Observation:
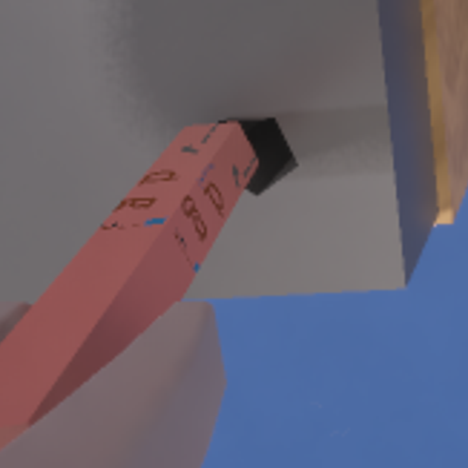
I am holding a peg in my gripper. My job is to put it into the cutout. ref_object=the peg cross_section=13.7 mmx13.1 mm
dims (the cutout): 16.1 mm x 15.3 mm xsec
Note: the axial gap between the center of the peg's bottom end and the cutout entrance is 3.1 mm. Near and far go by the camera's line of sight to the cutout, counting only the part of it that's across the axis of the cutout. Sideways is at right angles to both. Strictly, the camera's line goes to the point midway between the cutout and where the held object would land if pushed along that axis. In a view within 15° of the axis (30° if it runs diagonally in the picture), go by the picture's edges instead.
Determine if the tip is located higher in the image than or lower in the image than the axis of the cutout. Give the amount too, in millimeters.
higher, 4.3 mm
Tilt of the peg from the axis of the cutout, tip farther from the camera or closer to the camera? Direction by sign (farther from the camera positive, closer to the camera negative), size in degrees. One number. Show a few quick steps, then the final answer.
Tip at (216, 154)
50 mm back along its center line: (119, 294)
If it were straight, that would be at (50, 306)
The difference has a component of 47.1 px closer to the camera
At about 7.16 px/mm, that's 47.1 / 7.16 = 6.6 mm
Its rear end leans asin(6.6 / 50) = 8° that way, so its tip points farther from the camera
Answer: 8
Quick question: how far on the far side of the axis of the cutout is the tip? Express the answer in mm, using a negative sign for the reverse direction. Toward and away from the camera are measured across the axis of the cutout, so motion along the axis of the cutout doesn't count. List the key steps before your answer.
Tip at (216, 154), cutout at (251, 154)
Gap along the axis ≈ 3.1 mm
Pushed straight in, it lands at (223, 148)
Its miss has a component of 13.6 px farther from the camera
Scale that way ≈ 5.16 px/mm
Offset = 13.6 / 5.16 = 2.6 mm
Answer: 2.6
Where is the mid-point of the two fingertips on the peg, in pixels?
(114, 340)
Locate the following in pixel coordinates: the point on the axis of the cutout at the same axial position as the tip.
(245, 160)
